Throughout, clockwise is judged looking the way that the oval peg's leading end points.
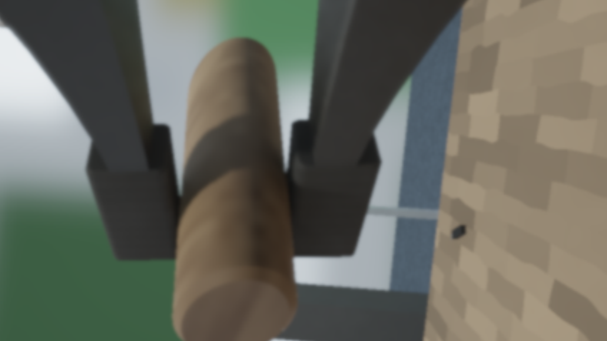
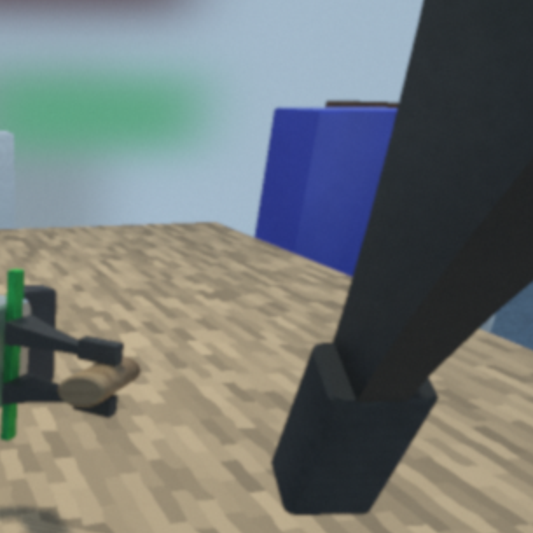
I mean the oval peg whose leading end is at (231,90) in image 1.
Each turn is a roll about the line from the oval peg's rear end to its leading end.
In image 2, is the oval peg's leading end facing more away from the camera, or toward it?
Toward

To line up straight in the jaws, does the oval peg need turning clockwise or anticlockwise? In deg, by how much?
Anticlockwise, 13°

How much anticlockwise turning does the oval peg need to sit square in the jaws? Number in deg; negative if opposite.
+13
